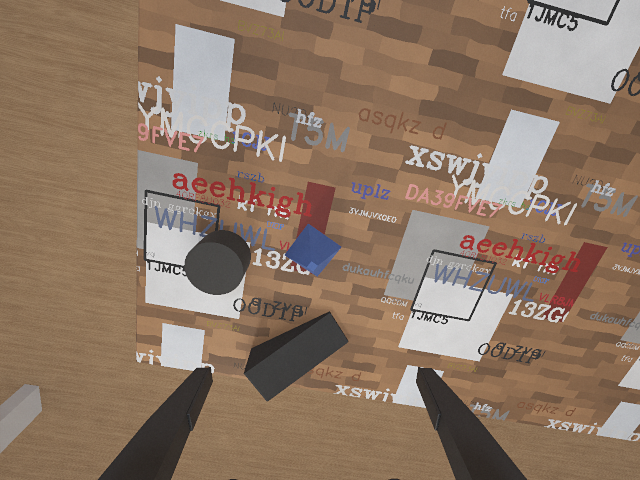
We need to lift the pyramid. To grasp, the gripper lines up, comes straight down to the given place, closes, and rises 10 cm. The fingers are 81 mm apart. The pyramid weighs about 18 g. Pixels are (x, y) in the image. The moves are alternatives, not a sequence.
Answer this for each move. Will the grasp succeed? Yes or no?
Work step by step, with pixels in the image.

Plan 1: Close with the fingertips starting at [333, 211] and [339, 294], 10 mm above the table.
Way in: clear.
The fingers overlap it by 3 mm from their tips.
They meet a corner or a slope.
That's too steep for friction to hold.
Answer: No

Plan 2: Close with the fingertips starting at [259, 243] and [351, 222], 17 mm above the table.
Way in: clear.
Between the pads: nothing. They close 5 mm to the side of it.
Answer: No
